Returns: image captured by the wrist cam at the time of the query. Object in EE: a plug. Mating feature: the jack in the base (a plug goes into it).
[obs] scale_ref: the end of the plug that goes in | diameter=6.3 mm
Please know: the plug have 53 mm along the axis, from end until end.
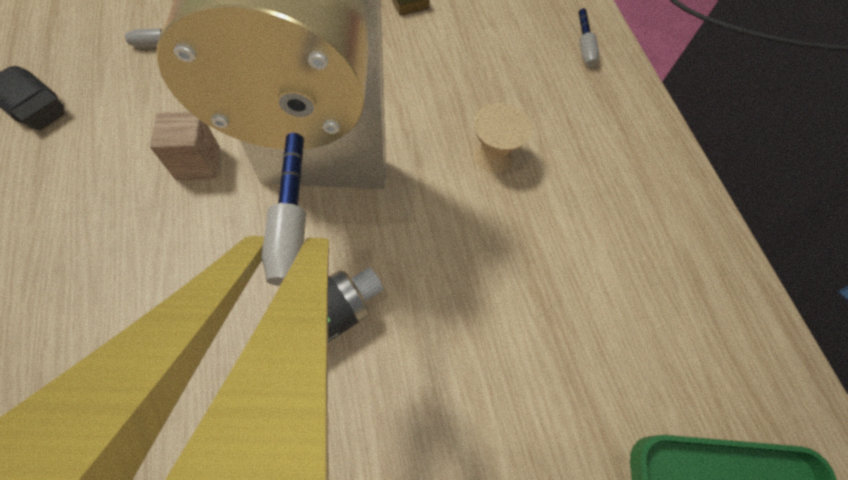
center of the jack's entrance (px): (296, 105)
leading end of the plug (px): (295, 136)
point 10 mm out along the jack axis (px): (292, 127)
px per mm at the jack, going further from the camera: 1.8
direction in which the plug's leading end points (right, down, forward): [-0.03, -0.90, 0.43]
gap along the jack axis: 14.0 mm
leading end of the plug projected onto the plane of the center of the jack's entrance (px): (300, 104)
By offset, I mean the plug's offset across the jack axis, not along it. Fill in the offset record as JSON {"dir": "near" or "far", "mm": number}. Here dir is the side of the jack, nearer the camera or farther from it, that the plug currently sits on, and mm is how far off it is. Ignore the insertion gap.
{"dir": "near", "mm": 0.9}
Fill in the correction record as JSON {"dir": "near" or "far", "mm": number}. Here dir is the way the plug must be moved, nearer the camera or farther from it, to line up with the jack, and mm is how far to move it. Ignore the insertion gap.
{"dir": "far", "mm": 0.9}
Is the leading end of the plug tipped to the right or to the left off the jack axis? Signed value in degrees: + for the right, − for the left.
-3
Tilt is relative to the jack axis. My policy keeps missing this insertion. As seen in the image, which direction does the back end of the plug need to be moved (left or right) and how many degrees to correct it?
Left, 3 degrees
